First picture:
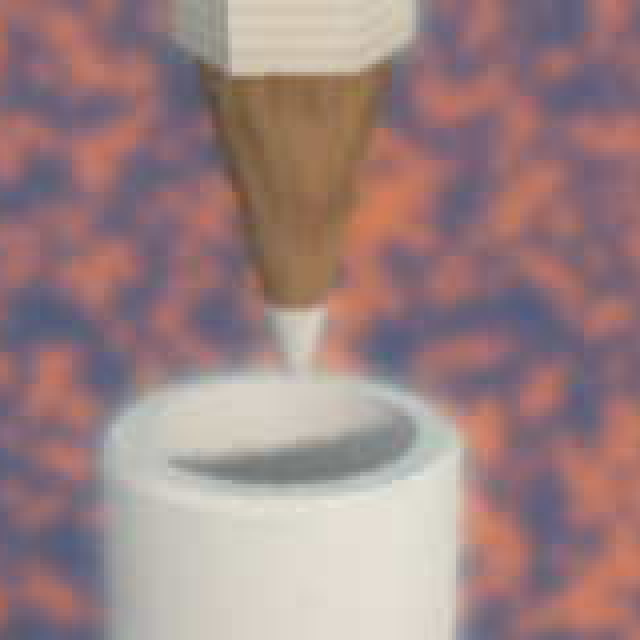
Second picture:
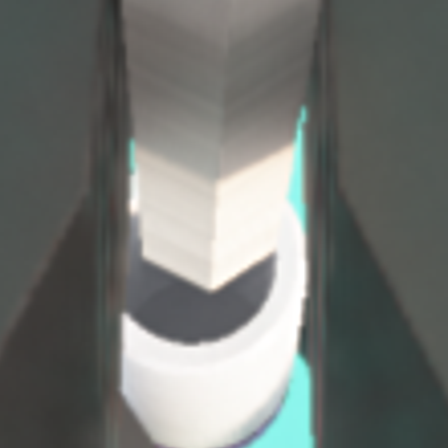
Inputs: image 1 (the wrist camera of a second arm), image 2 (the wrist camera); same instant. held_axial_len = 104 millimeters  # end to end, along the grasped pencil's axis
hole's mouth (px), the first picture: (281, 430)
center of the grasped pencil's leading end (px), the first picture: (297, 376)
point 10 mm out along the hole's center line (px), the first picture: (280, 111)
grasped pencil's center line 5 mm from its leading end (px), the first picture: (295, 219)
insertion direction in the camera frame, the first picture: [0.00, 0.84, 0.55]
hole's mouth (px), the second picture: (192, 260)
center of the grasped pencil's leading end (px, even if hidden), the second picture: (205, 252)
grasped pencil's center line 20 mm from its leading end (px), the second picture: (209, 172)
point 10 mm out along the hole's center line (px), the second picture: (190, 214)
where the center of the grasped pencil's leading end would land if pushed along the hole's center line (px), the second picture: (205, 261)
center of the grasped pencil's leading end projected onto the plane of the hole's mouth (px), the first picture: (297, 435)

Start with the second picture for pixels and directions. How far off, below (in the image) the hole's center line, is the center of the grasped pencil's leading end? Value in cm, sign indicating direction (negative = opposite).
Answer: 0.00

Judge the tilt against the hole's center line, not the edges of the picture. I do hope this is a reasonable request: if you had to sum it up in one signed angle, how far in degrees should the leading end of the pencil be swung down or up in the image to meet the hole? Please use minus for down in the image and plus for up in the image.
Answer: -2.7°

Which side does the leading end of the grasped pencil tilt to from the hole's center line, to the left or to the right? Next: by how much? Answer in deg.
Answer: left, 0.8°

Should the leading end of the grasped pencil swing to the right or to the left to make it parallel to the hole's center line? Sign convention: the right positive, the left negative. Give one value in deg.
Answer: 0.8

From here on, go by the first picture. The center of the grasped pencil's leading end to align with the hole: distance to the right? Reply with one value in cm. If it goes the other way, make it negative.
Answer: -0.05
